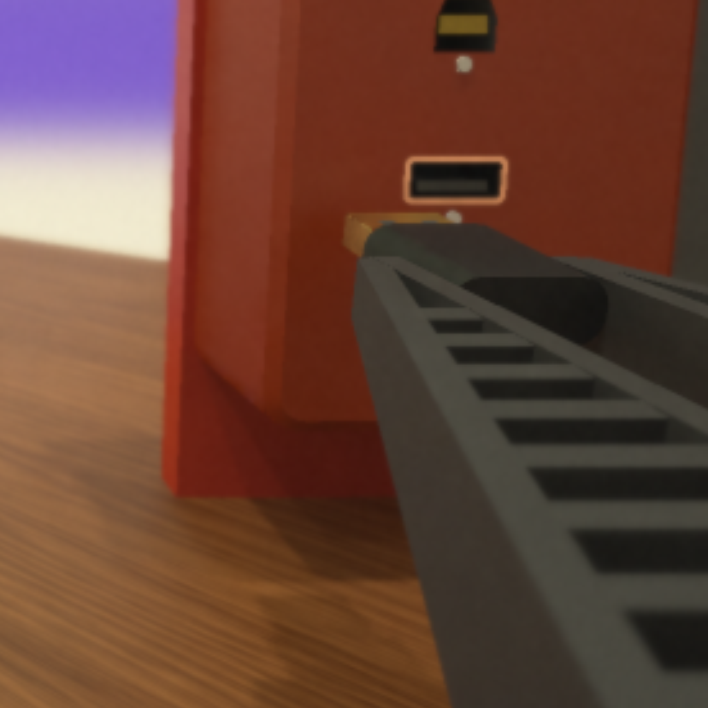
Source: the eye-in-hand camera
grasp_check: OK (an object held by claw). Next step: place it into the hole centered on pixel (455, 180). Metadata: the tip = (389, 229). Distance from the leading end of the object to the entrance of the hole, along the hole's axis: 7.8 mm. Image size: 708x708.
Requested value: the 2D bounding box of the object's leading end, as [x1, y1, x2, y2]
[341, 212, 438, 246]
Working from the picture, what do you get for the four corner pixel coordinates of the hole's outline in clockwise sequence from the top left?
(410, 161), (502, 161), (499, 198), (408, 198)
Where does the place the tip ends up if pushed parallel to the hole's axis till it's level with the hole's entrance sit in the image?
(365, 222)
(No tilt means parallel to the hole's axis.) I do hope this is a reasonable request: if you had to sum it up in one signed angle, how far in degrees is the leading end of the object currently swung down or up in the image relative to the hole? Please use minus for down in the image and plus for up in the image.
+7°
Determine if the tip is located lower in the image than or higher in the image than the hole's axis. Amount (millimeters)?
8 mm lower
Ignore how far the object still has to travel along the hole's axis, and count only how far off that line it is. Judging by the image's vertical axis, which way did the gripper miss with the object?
Down
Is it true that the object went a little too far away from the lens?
No
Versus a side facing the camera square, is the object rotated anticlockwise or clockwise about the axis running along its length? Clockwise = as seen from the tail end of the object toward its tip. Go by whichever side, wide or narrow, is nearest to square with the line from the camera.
anticlockwise
